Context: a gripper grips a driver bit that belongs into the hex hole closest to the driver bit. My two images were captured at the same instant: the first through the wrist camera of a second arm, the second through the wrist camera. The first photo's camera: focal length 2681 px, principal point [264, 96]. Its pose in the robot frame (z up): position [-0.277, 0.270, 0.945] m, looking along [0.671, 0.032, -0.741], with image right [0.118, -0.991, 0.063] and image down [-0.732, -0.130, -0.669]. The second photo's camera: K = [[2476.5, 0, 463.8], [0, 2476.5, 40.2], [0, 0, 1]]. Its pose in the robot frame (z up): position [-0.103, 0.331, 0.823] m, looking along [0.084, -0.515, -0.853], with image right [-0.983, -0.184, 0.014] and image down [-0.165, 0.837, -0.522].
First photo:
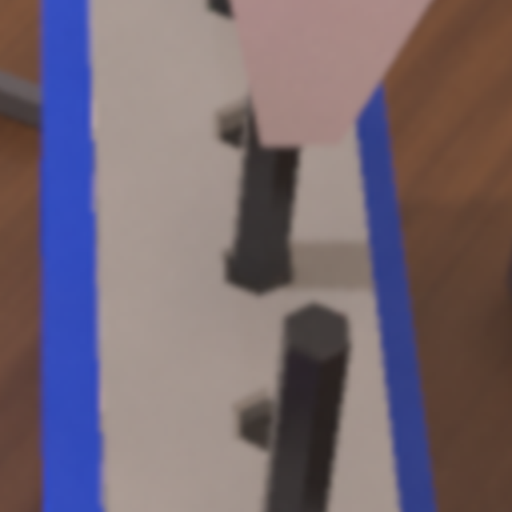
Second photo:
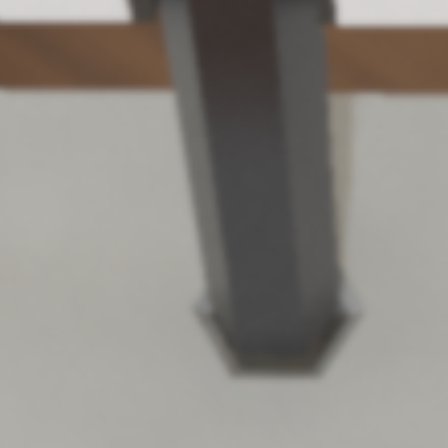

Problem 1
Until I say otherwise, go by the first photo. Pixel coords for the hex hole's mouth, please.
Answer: [258, 266]

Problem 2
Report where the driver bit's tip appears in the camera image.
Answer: [258, 263]

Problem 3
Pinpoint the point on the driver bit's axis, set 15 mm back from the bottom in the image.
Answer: [267, 179]

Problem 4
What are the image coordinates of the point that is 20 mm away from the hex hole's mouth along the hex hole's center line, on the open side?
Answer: [269, 152]

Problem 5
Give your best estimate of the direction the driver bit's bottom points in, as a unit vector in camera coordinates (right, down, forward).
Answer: [-0.07, 0.67, 0.74]

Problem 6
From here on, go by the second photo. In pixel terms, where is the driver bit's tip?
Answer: [275, 306]

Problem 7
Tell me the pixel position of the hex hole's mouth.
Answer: [279, 308]

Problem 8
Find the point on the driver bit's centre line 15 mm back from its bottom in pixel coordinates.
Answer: [259, 168]

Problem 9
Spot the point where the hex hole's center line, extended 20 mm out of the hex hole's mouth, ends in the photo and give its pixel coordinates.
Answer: [257, 120]

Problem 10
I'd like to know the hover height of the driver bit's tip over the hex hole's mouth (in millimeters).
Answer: 0.2

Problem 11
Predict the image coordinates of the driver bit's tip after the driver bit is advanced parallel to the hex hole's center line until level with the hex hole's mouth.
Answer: [275, 307]

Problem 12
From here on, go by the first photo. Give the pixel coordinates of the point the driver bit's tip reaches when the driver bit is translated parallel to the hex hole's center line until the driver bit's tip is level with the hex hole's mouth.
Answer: [258, 264]

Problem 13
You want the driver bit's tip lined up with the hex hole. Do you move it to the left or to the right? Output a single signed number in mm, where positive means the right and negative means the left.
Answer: 0.0

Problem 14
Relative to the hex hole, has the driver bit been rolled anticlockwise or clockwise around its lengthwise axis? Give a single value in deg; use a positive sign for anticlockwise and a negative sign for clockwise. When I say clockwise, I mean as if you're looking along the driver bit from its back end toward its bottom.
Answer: 0.0

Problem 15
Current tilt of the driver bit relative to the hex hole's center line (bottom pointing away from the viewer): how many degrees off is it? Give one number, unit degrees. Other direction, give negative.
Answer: 0.0
